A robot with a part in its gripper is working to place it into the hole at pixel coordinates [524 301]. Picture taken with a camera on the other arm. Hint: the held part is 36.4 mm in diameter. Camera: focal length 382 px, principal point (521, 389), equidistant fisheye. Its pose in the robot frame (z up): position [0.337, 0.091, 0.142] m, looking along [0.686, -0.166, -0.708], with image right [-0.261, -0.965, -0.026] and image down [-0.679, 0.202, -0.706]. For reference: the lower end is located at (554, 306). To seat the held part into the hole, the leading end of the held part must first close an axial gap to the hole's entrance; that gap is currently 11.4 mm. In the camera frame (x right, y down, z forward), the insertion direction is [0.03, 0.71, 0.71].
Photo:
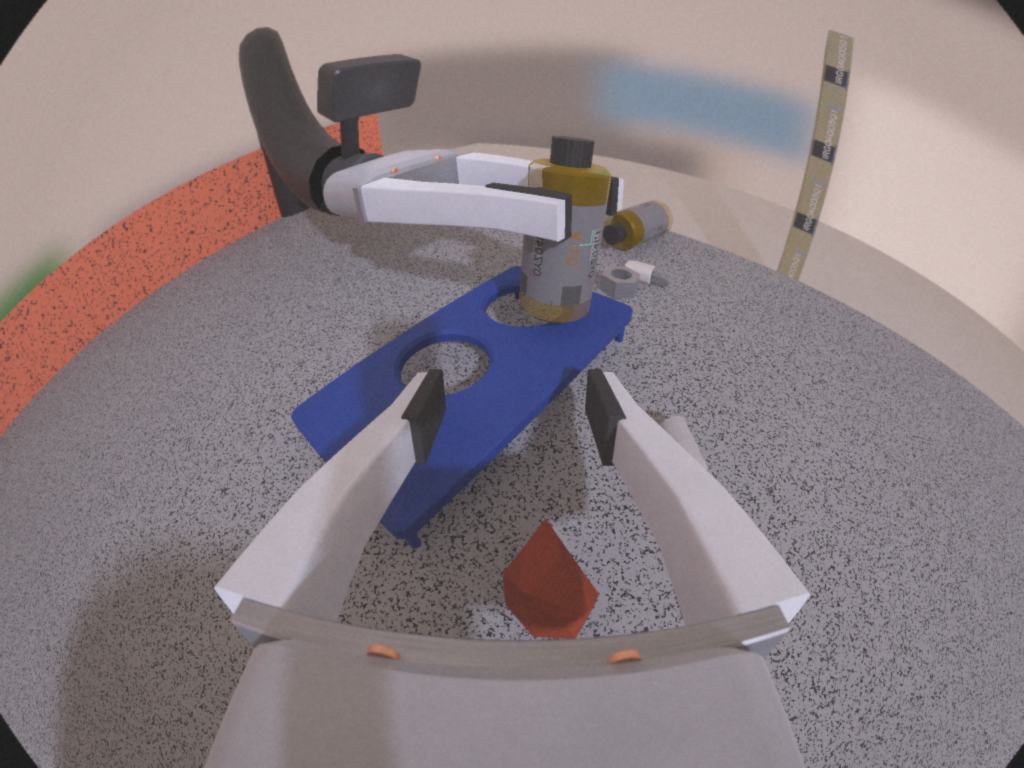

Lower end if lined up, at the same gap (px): (524, 284)
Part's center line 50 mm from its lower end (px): (565, 214)
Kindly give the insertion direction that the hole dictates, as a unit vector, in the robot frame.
[0.00, 0.00, -1.00]
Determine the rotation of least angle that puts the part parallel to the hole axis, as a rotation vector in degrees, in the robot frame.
[-5, -1, 0]
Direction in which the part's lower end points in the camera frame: [-0.06, 0.74, 0.68]
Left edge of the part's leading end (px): (522, 304)
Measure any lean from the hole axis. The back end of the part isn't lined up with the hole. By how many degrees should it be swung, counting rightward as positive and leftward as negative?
-5°
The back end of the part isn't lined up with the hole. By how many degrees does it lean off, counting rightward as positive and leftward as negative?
+5°
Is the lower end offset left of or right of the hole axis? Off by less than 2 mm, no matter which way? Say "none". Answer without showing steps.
Right
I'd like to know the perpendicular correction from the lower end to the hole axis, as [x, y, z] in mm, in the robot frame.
[26.5, 8.9, 0.0]
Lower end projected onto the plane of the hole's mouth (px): (553, 324)
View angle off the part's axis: 60 degrees
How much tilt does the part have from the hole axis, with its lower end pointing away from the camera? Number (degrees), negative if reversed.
-3
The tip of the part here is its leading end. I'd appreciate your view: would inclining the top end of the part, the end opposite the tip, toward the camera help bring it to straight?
Yes
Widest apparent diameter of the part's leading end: 62 px
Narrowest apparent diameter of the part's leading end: 30 px
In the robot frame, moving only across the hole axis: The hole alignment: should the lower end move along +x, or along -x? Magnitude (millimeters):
+x, 26.5 mm
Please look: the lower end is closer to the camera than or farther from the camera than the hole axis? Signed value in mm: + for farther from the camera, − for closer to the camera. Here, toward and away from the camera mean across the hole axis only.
-22.7
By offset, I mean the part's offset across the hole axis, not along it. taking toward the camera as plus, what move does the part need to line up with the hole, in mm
-22.7 mm
